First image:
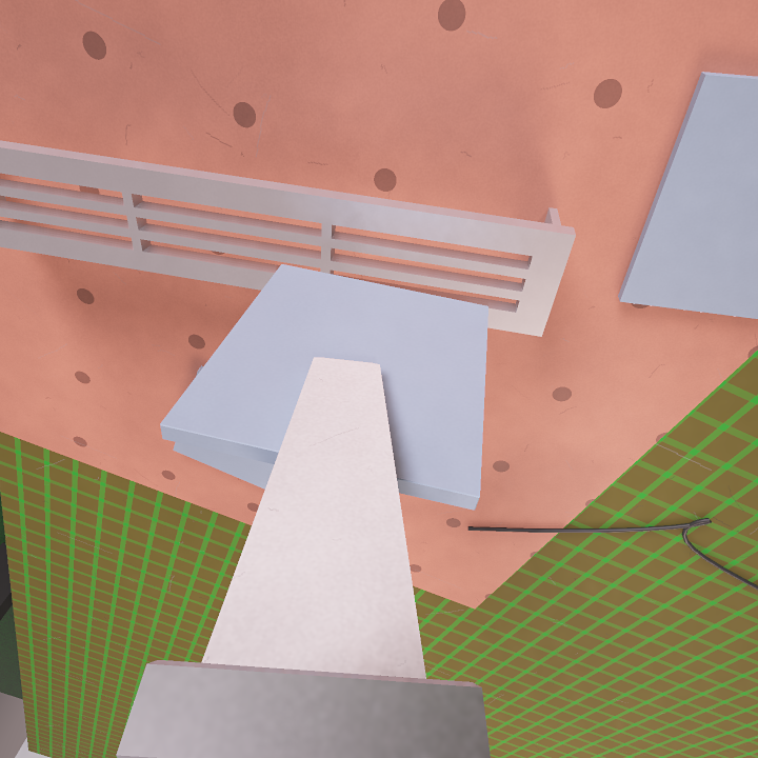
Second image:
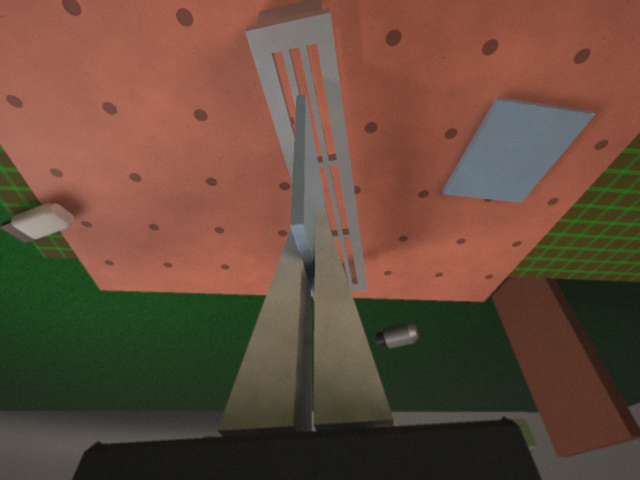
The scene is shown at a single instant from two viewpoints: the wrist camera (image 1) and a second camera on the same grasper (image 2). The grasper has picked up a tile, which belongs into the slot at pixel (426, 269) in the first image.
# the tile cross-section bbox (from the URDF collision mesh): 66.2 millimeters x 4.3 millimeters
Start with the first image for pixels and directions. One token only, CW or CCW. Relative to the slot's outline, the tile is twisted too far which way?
CW
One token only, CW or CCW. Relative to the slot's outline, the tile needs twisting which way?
CCW
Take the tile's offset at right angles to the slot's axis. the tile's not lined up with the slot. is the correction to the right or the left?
to the right
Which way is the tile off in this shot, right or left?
It's off to the left.
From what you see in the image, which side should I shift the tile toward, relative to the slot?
The right
